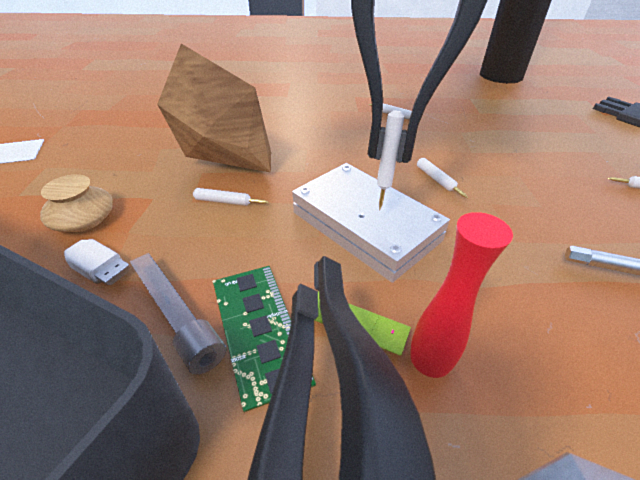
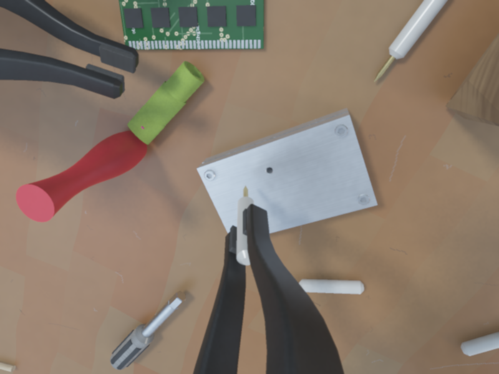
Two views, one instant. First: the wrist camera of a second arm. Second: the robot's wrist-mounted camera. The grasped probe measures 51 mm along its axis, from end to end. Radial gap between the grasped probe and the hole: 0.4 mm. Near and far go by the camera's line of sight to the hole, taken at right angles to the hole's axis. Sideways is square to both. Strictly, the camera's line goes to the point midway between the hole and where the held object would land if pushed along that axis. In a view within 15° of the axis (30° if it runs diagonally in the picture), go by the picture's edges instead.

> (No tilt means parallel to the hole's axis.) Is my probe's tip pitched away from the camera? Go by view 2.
No.
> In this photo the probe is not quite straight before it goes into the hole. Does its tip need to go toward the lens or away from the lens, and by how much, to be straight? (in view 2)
Away from the lens, 4°
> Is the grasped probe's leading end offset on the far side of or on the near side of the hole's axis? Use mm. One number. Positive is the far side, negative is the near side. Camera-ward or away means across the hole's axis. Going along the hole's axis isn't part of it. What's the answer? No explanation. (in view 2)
8
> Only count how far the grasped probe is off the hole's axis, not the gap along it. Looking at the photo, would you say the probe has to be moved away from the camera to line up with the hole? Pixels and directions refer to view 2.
No
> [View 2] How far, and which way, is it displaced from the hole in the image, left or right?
8 mm left
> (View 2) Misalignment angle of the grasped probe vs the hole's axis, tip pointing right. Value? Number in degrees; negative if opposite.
-14
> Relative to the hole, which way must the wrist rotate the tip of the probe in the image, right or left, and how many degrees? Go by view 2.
Right, 14 degrees
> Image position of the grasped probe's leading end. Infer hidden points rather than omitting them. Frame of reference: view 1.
(379, 210)
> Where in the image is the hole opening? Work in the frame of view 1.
(361, 215)
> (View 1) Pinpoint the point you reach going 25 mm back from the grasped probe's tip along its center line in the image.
(387, 165)
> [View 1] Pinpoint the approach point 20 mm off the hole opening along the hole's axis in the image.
(364, 186)
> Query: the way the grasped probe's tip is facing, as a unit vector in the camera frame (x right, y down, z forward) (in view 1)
[-0.08, 0.87, 0.48]
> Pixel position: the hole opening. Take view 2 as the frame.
(269, 170)
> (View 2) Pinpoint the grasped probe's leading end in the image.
(245, 185)
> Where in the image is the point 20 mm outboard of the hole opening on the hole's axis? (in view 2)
(263, 186)
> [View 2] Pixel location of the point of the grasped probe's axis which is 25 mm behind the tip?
(246, 217)
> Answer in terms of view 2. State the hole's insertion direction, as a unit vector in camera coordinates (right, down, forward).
[0.18, -0.40, 0.90]
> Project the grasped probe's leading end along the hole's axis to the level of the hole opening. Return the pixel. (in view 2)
(249, 178)
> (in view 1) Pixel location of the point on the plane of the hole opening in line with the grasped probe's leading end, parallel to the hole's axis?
(377, 225)
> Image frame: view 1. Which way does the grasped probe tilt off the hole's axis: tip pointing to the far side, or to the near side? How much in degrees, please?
near side, 15°
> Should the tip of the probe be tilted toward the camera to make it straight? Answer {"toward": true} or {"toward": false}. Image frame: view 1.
{"toward": false}
